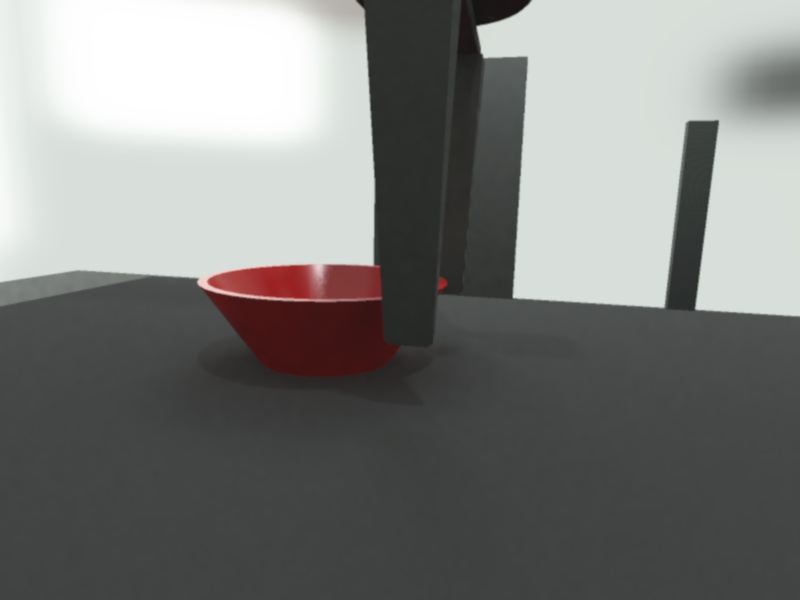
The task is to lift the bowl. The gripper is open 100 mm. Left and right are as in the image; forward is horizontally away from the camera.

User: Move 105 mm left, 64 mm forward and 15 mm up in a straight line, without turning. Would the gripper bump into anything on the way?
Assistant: Yes.
